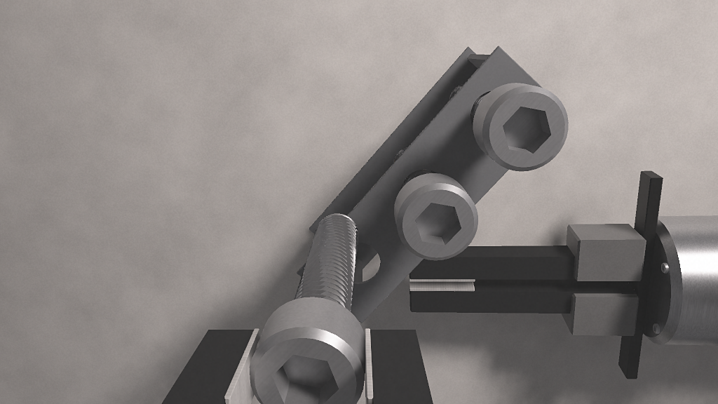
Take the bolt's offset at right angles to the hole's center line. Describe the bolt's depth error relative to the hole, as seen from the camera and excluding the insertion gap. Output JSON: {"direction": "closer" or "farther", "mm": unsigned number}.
{"direction": "closer", "mm": 16}
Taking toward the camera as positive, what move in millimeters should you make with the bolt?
-16 mm
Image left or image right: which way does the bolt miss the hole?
Image left
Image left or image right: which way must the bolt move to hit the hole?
Image right
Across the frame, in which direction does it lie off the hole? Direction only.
left
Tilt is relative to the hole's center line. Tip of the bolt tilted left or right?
Right
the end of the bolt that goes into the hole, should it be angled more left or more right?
left
